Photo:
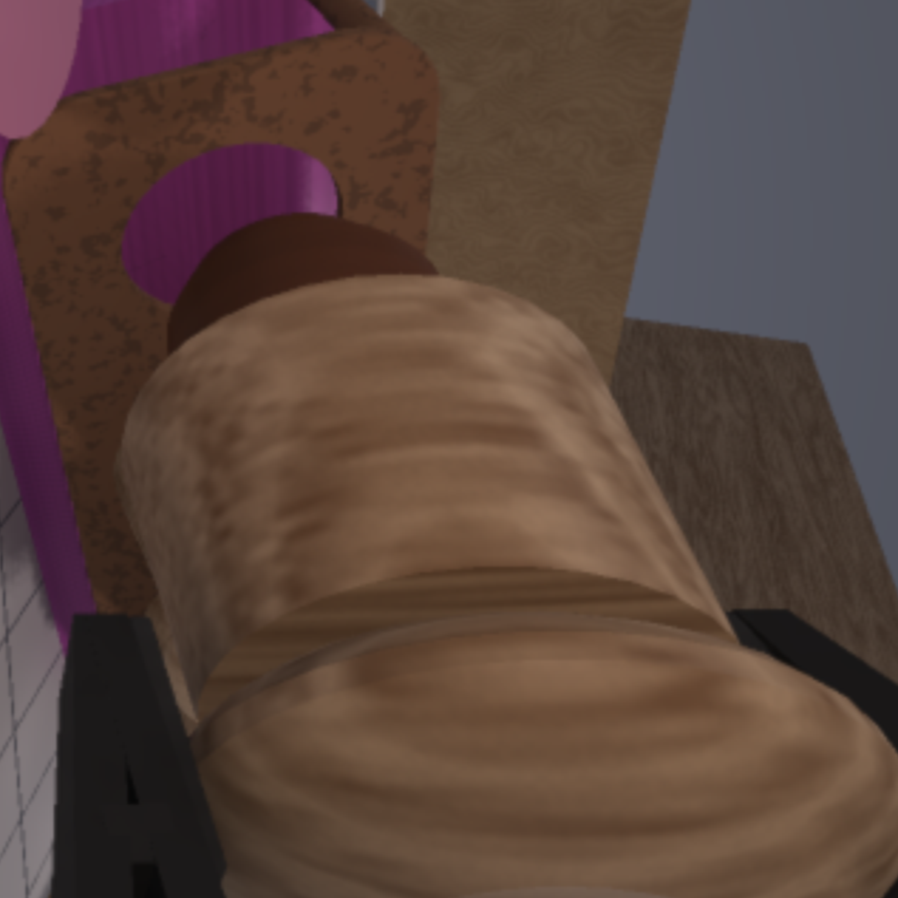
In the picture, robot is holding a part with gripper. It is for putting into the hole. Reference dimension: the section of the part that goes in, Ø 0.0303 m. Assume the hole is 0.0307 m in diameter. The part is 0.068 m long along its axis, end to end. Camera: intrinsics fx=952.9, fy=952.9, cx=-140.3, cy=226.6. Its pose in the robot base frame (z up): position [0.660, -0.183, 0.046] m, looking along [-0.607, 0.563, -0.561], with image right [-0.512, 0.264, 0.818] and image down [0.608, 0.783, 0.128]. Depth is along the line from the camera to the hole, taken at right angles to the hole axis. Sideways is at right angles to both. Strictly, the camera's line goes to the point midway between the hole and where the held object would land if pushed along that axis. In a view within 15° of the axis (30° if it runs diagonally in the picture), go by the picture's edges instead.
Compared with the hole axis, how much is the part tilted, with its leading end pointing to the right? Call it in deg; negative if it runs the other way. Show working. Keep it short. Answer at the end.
Leading end at (287,291)
50 mm back along its center line: (443,689)
If it were straight, that would be at (522,695)
The difference has a component of 67.6 px to the left
At about 13.71 px/mm, that's 67.6 / 13.71 = 4.9 mm
Its tail end leans asin(4.9 / 50) = 6° that way, so its leading end points to the right
So: 6
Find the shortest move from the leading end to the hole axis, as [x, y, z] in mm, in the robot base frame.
[0.4, 6.1, -0.6]
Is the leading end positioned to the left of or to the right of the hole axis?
Right
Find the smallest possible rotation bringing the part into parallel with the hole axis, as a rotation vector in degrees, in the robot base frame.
[-1, -7, 2]
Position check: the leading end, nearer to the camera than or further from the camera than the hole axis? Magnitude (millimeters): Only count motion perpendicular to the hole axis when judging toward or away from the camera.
Nearer, 5.5 mm
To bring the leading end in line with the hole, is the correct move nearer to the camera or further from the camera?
Further
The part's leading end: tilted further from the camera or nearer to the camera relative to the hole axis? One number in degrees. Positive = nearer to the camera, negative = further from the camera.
-4
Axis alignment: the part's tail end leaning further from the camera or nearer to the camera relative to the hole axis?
Nearer
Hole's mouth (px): (231,236)
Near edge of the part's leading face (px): (250,223)
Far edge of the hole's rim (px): (269,304)
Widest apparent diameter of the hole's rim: 228 px
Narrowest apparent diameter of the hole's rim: 164 px
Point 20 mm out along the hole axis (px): (282,330)
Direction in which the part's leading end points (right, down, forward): [0.12, -0.57, 0.81]
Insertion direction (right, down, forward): [-0.01, -0.58, 0.81]
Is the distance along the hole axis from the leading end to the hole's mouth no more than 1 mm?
No
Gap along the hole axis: 19.6 mm
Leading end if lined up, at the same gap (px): (281,328)
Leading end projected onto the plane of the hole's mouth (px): (234,200)
